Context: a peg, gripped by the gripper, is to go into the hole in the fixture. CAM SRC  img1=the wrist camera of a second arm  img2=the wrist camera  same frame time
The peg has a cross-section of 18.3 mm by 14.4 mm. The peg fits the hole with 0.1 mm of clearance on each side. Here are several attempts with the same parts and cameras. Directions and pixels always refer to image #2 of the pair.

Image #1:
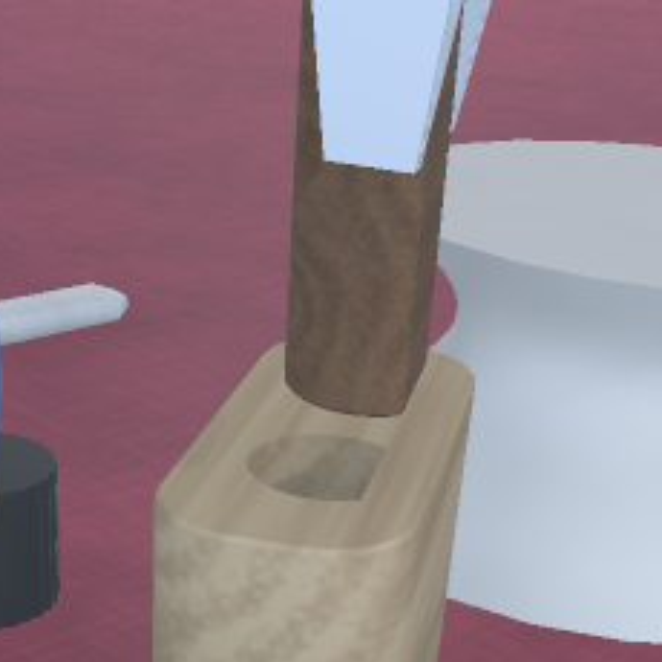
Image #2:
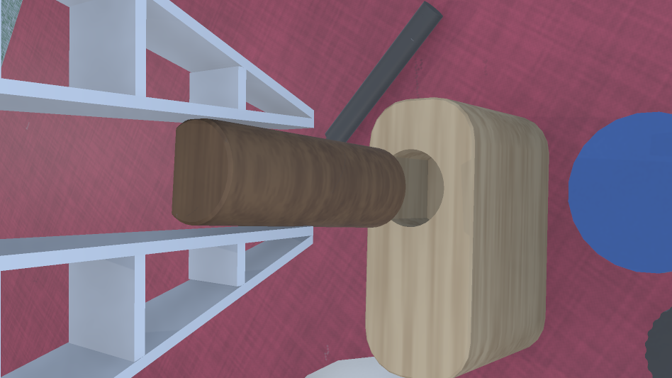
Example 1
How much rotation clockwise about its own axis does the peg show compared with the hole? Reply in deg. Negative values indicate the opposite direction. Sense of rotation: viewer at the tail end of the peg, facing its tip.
0
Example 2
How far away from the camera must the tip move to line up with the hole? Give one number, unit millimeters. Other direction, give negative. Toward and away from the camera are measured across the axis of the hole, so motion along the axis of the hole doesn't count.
-4
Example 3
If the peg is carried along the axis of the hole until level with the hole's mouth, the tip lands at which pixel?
[396, 188]

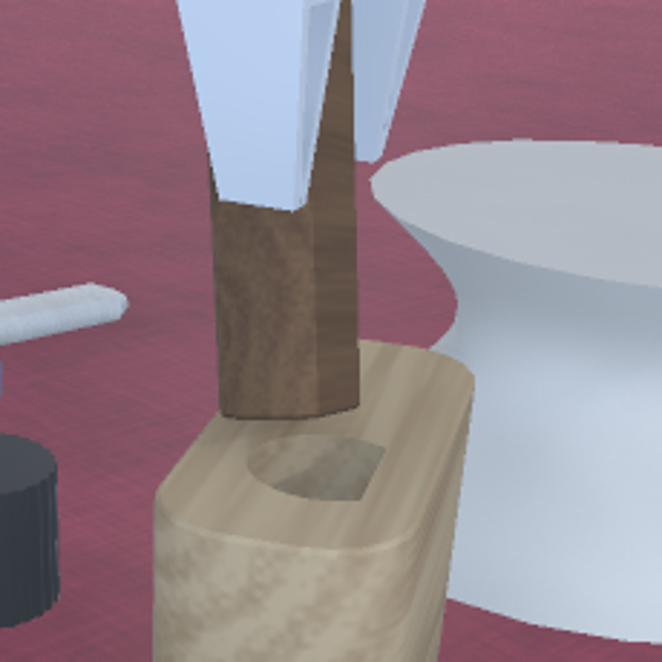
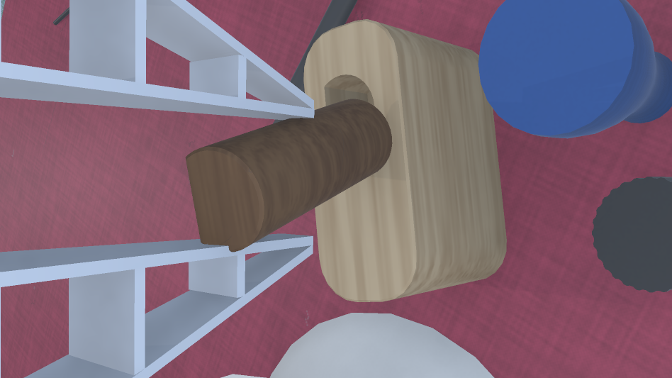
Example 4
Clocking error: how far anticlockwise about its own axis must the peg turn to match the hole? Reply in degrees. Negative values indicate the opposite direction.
7
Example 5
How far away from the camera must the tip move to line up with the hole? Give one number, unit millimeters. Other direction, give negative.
7
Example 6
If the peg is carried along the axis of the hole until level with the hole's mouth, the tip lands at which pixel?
[364, 138]
